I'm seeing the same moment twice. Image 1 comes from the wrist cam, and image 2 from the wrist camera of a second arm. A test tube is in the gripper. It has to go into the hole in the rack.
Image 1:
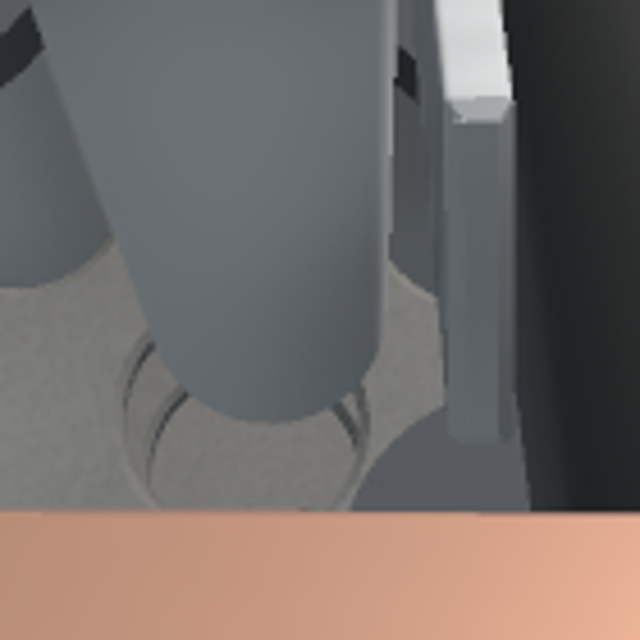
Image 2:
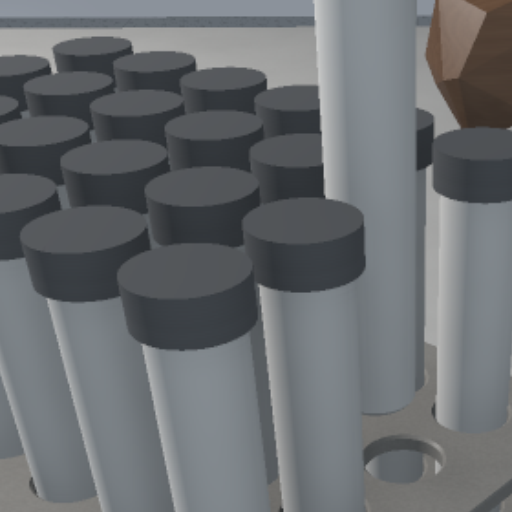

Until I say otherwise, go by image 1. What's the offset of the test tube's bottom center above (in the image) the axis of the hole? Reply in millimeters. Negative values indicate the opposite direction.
+5.1
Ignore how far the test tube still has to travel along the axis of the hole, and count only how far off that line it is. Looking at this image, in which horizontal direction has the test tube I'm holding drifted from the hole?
To the right.
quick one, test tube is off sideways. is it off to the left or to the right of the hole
to the right
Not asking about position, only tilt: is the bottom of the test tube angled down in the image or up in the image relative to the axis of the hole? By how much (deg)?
0°
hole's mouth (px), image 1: [239, 418]
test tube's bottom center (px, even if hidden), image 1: [266, 304]
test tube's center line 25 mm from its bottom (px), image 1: [251, 215]
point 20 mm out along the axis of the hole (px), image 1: [226, 365]
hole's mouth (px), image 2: [403, 458]
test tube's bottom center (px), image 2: [376, 396]
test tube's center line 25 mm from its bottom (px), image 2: [372, 280]
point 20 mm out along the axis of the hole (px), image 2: [402, 374]
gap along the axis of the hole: 13.9 mm
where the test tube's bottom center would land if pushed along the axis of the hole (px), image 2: [377, 453]
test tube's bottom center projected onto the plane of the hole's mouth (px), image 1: [272, 344]
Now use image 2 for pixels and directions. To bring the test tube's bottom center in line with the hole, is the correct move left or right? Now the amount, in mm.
5.4 mm right
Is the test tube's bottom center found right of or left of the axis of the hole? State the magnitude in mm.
5.4 mm left
